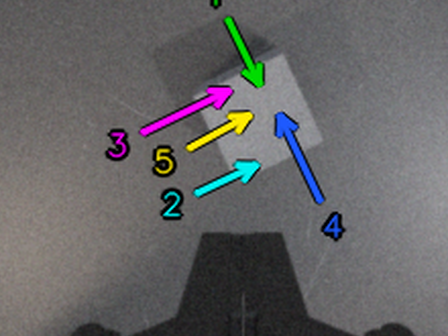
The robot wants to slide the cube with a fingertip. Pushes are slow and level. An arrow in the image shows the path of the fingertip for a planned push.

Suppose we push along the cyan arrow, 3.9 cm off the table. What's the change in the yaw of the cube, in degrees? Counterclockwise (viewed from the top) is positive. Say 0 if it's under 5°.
27
